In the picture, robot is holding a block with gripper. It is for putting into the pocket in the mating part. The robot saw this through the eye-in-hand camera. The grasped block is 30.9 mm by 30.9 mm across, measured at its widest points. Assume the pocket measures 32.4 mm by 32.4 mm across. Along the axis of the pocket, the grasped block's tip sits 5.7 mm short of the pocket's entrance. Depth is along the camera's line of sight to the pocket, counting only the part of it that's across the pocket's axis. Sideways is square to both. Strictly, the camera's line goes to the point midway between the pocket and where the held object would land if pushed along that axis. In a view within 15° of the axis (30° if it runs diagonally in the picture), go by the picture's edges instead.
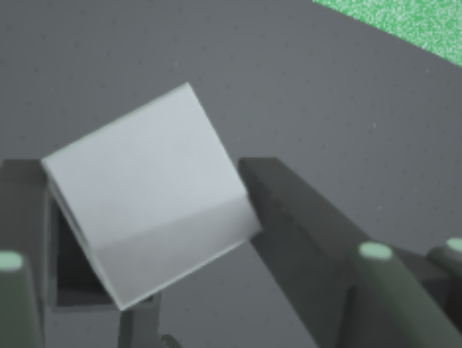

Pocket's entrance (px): (107, 255)
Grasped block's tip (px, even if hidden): (115, 201)
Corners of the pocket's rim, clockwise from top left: (58, 204), (157, 203), (152, 301), (56, 307)
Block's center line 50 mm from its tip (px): (135, 198)
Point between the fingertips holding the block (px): (143, 189)
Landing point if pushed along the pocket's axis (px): (109, 199)

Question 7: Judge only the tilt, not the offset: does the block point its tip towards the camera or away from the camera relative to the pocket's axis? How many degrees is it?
Away, 15 degrees

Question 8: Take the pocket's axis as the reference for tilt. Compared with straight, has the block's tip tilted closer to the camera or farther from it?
Farther from the camera.

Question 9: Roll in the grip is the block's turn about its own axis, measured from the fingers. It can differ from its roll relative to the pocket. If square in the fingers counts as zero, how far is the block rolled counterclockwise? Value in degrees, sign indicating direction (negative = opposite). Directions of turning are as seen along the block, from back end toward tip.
+28

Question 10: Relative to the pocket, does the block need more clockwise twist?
Yes.

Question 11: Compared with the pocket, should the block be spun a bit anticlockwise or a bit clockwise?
clockwise

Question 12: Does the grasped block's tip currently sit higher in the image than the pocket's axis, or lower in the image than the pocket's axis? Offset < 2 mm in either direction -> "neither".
Higher

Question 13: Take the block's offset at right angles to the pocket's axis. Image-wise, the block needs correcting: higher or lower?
Lower
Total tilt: 15 degrees
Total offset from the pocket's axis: 17.6 mm
